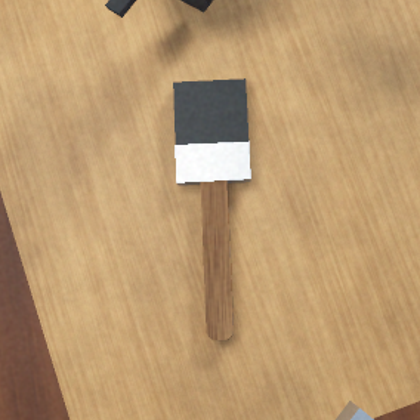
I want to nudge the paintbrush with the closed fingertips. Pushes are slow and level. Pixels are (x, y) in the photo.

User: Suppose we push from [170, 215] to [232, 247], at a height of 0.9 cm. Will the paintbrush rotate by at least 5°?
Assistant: Yes.
